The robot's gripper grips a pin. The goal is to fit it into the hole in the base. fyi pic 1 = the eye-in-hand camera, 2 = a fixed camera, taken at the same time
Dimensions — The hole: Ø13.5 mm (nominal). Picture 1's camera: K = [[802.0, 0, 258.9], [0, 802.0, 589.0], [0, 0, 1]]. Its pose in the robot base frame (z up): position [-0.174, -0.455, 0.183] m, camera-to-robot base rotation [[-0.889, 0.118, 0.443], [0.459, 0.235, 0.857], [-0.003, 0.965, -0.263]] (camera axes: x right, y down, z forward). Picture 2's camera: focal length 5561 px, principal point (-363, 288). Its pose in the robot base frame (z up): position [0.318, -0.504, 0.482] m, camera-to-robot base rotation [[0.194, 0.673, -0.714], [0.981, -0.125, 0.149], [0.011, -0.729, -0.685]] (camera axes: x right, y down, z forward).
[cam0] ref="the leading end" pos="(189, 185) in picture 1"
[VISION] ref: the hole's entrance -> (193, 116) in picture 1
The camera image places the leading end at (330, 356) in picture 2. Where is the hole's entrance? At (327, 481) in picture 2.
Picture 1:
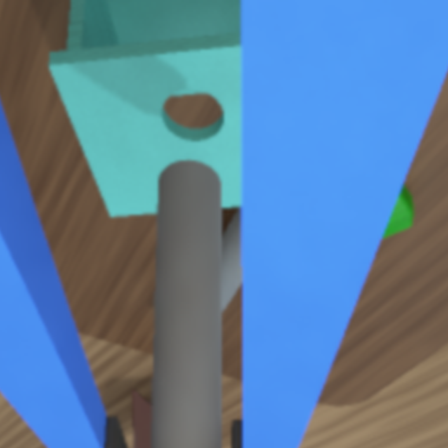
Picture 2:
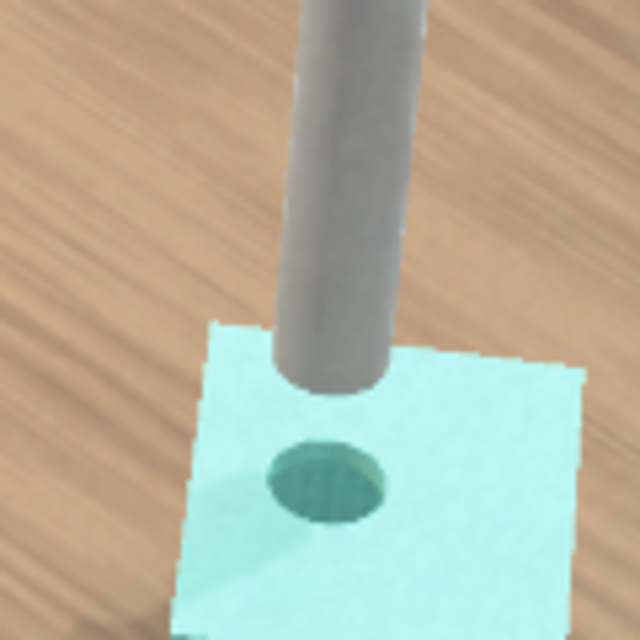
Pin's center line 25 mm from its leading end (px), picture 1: (188, 287)
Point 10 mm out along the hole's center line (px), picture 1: (191, 154)
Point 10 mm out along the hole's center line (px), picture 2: (336, 418)
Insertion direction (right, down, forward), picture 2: [-0.01, 0.73, 0.68]
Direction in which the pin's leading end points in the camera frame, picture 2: [0.01, 0.75, 0.67]
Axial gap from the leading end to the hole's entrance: 1.92 cm
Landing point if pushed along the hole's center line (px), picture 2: (314, 479)
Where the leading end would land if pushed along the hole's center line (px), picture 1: (192, 110)
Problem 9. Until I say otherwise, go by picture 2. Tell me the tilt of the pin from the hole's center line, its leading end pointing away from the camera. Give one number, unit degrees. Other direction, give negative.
-1.2
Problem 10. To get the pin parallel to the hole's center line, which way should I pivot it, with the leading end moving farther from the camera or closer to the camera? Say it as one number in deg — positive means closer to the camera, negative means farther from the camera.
-1.2
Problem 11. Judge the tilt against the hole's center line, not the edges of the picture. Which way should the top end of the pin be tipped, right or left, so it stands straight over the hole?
It should be tipped right.
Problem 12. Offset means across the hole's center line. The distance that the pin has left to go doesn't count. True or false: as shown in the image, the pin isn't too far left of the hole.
False
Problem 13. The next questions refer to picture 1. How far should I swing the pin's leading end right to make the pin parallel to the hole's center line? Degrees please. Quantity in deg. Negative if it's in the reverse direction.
0.9
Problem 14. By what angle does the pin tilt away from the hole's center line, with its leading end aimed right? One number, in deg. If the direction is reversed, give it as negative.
-0.9
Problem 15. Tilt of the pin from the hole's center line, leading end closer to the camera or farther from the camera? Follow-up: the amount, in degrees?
1.8° farther
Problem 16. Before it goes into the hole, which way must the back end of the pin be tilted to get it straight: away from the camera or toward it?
The back end must be tilted 1.8° away from the camera.
